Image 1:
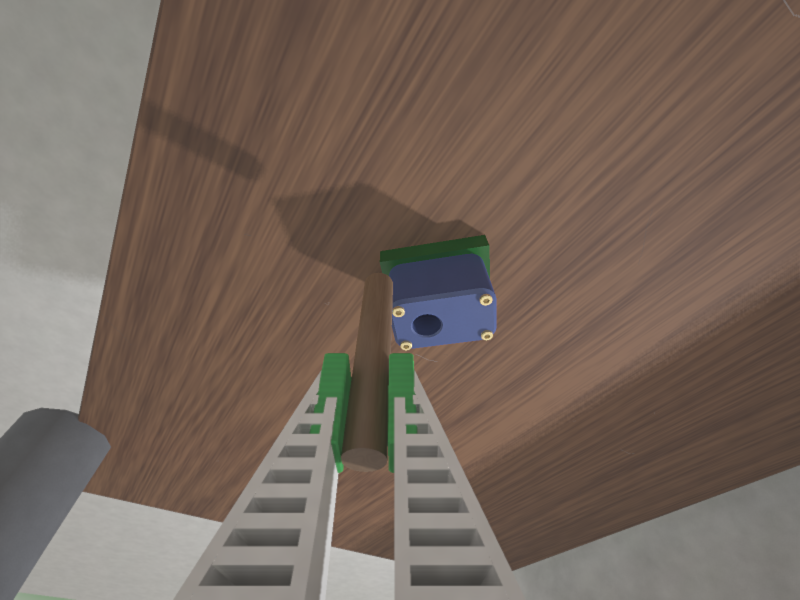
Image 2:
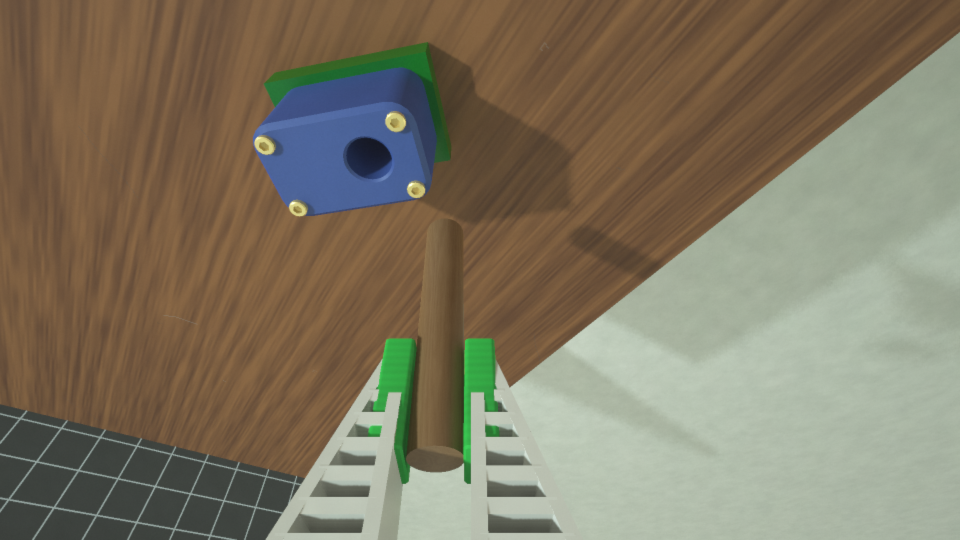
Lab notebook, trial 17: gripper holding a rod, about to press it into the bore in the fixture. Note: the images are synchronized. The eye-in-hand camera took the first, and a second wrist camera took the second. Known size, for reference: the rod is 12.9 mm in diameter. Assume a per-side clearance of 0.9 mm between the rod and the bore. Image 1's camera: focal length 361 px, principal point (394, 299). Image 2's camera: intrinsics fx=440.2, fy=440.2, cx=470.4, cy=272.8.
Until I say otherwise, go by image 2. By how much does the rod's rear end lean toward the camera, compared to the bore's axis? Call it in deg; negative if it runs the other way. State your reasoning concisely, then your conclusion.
If it were straight, the rod would be seen about 37° from end-on
It's seen about 37° from end-on
Its rear end leans 37 - 37 = 0°
=> 0

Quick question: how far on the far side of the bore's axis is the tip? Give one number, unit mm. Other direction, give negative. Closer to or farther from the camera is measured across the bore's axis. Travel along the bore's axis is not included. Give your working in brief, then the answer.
Image 2: tip at (445, 233), bore at (368, 160)
Image 1: tip at (378, 284), bore at (426, 326)
Let g be the gap along the axis, d the offset away from image 2's camera, and s the offset to the right in image 2
s ≈ 29.6 mm
In image 2 it looks 13.7 mm out along the axis: 0.5 g + 0.85 d - 0.17 s = 13.7
In image 1 it looks -21.0 mm out along the axis: 0.68 g - 0.68 d - 0.27 s = -21.0
Solving: g = 1.8 mm, d = 21.0 mm
=> 21.0

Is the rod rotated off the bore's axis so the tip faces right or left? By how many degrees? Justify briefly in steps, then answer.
Tip at (445, 233)
50 mm back along its center line: (440, 342)
If it were straight, that would be at (437, 342)
The difference has a component of 3.0 px right
At about 3.61 px/mm, that's 3.0 / 3.61 = 0.8 mm
Its rear end leans asin(0.8 / 50) = 1° that way, so its tip points left
=> 1 degree left
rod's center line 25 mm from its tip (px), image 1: (375, 321)
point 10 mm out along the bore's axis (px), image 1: (428, 340)
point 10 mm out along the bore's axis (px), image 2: (363, 176)
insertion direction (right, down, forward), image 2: [0.00, -0.67, 0.74]
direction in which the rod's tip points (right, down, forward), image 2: [-0.02, -0.67, 0.74]
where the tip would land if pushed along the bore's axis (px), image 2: (445, 229)
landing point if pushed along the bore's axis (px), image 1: (379, 281)
